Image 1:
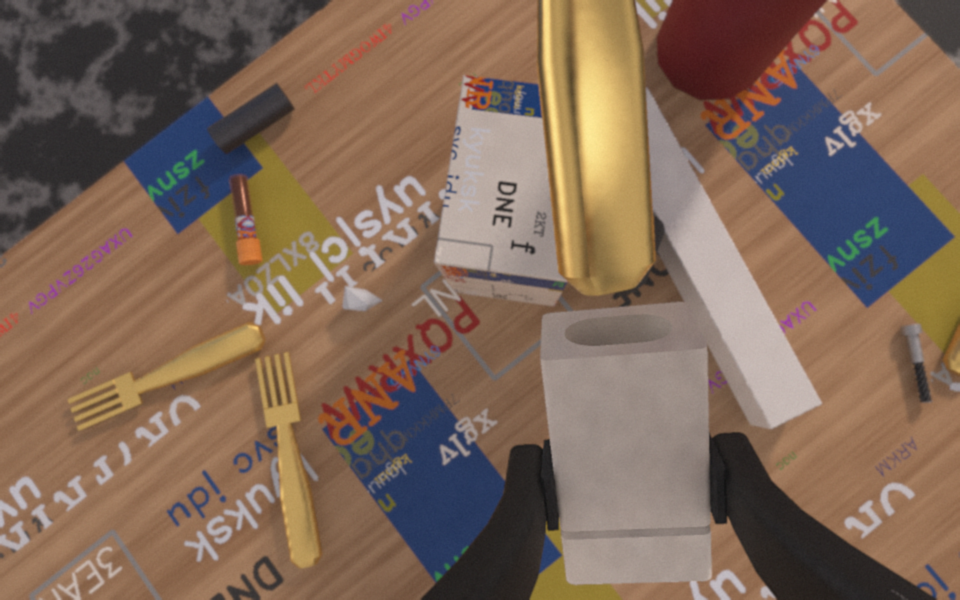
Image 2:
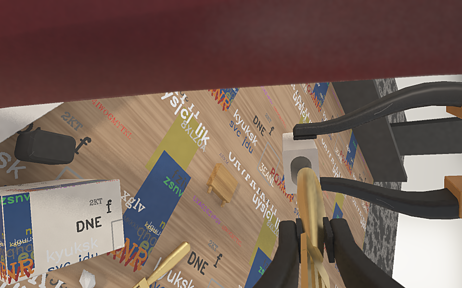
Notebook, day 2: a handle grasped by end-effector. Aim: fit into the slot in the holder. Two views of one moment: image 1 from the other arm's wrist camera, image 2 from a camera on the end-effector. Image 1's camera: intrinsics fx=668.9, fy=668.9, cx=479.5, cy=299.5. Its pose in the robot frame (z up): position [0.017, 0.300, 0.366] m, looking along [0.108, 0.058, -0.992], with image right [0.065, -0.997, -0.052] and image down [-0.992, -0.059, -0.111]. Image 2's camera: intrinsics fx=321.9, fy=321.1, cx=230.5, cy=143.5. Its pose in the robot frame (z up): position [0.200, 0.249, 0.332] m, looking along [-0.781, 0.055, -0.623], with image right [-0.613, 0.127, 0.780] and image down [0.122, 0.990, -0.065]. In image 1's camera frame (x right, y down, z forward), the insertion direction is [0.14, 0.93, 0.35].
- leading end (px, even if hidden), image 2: [308, 178]
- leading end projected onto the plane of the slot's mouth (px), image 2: [307, 173]
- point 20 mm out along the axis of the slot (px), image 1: [610, 222]
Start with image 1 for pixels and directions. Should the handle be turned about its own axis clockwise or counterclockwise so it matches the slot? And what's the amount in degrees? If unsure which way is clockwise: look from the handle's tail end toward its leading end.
20° clockwise
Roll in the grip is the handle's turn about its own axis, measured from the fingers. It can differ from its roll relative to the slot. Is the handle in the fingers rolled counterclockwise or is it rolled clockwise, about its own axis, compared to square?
counterclockwise
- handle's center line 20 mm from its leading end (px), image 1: [599, 170]
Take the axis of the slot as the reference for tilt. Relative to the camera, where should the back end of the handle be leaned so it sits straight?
Toward the camera
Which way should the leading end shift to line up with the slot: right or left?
right
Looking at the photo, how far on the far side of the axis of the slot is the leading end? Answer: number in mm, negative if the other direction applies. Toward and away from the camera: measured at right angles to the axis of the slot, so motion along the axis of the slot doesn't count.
-3.6
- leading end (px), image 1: [608, 287]
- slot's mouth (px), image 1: [617, 329]
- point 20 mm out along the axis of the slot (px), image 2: [303, 183]
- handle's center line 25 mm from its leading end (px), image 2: [310, 196]
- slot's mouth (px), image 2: [301, 171]
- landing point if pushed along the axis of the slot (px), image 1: [612, 338]
